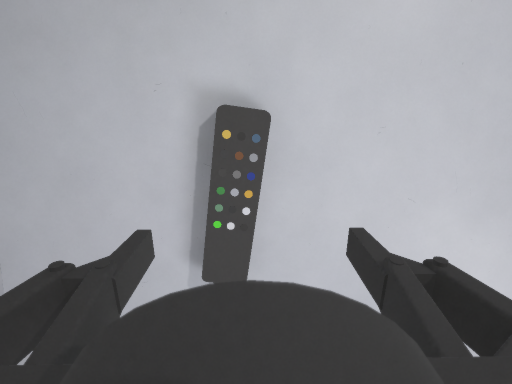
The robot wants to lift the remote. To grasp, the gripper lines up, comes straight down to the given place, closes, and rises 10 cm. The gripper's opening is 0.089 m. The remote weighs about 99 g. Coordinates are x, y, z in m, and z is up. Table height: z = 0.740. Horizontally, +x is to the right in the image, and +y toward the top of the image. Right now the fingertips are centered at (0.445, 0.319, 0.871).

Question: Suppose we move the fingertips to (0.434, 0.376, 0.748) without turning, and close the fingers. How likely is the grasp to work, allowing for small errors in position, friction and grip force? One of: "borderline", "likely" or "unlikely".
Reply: borderline
